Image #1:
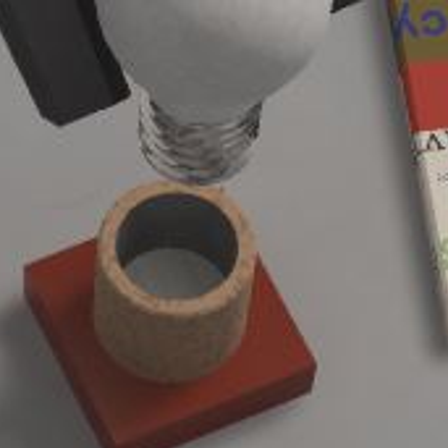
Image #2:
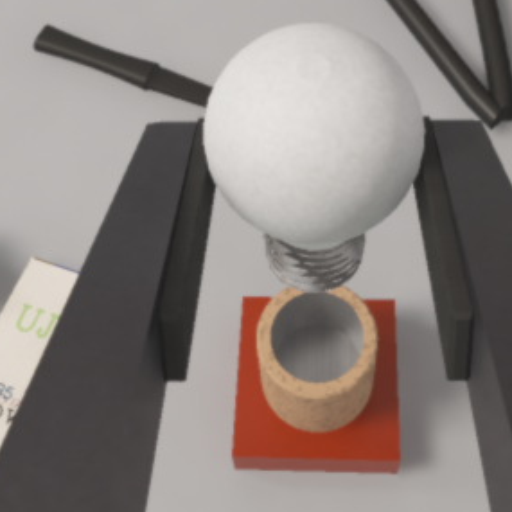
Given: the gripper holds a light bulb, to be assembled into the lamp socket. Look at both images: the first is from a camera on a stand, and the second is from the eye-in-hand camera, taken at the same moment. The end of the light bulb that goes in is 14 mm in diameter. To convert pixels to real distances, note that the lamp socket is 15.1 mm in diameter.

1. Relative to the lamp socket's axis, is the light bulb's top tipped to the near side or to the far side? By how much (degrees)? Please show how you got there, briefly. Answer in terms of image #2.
Leading end at (314, 248)
30 mm back along its center line: (313, 131)
If it were straight, that would be at (313, 131)
The difference has a component of 0.0 px to the near side
At about 7.36 px/mm, that's 0.0 / 7.36 = 0.0 mm
Its top leans asin(0.0 / 30) = 0° that way
Answer: 0°

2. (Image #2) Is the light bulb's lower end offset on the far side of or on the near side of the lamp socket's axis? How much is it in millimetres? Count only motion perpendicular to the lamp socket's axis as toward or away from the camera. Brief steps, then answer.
Image #2: leading end at (314, 248), lamp socket at (317, 335)
Image #1: leading end at (197, 136), lamp socket at (176, 246)
Let g be the gap along the axis, d the offset away from image #2's camera, and s the offset to the right in image #2
s ≈ -0.2 mm
In image #2 it looks 11.6 mm out along the axis: 0.36 g + 0.93 d = 11.6
In image #1 it looks 12.6 mm out along the axis: 0.49 g - 0.74 d - 0.46 s = 12.6
Solving: g = 28.0 mm, d = 1.6 mm
Answer: far side, 1.6 mm
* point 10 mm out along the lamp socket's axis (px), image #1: (181, 204)
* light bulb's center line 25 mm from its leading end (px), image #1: (210, 14)
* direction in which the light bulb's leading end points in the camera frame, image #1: [0.01, 0.37, 0.93]
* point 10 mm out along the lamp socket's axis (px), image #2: (316, 311)
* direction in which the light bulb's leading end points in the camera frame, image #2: [0.02, 0.62, 0.78]
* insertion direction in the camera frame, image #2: [0.02, 0.62, 0.78]
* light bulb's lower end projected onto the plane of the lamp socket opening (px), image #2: (315, 326)
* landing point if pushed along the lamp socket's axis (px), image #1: (184, 256)

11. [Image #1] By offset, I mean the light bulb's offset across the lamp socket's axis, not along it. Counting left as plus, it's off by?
-1.0 mm

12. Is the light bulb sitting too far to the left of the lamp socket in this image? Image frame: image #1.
No
